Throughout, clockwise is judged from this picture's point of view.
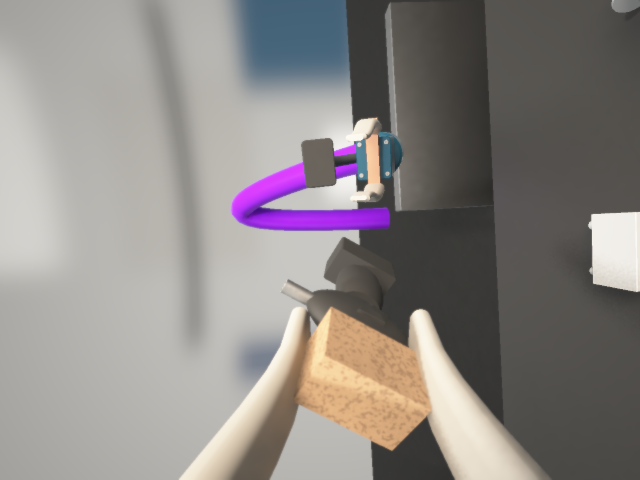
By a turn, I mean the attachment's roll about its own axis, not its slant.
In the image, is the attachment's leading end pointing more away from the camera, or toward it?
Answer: Away

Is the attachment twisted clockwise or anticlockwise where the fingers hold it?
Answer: Clockwise
